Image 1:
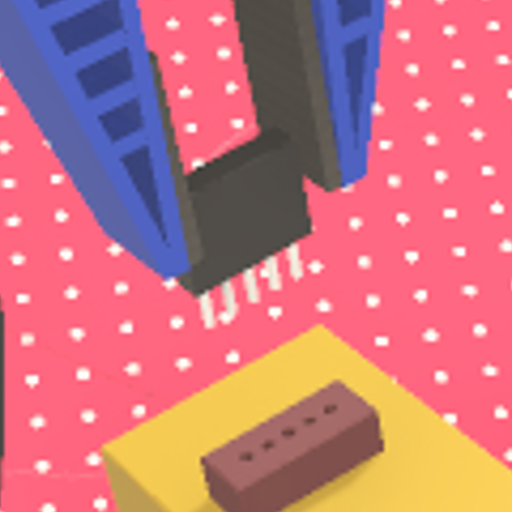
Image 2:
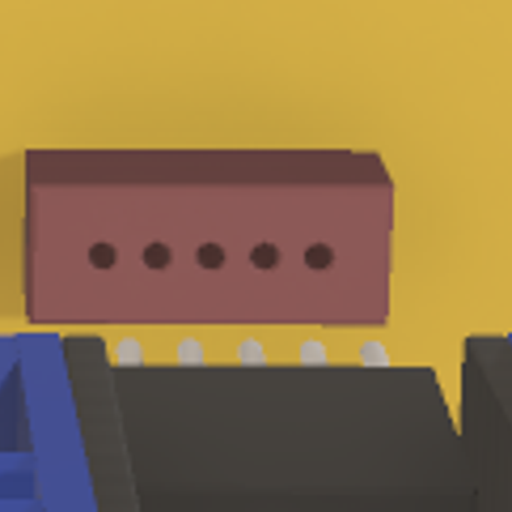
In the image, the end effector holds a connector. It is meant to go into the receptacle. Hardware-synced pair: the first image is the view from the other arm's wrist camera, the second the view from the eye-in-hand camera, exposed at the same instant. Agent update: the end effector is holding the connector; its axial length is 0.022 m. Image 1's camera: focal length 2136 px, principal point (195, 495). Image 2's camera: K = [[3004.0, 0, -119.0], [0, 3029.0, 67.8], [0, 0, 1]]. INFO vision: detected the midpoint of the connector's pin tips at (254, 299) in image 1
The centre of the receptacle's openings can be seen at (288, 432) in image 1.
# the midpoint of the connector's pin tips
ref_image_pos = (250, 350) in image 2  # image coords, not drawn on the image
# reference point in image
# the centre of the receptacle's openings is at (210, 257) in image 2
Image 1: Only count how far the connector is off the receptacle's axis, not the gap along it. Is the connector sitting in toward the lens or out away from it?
out
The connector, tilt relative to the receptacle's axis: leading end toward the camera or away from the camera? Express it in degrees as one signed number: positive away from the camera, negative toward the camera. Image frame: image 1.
2.0
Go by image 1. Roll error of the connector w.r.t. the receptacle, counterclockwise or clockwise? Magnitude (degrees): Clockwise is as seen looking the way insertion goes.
0.0°
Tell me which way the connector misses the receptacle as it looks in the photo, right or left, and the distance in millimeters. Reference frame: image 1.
Left, 0.9 millimeters
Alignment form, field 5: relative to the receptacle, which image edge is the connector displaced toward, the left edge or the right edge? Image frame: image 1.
Left edge
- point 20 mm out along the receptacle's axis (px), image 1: (264, 318)
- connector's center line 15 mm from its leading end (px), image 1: (235, 208)
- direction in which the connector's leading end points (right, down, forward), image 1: [0.18, 0.70, 0.69]
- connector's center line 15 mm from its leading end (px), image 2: (277, 466)
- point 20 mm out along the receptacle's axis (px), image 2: (242, 376)
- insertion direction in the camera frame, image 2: [0.01, -0.28, 0.96]
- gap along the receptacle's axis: 21.8 mm
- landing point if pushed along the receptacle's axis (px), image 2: (214, 223)
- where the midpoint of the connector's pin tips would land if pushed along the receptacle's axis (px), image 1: (280, 423)
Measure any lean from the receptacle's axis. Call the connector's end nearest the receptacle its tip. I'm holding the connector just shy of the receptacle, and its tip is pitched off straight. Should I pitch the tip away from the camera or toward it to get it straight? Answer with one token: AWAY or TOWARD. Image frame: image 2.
AWAY
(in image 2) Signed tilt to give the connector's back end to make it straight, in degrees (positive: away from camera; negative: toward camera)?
-1.6°
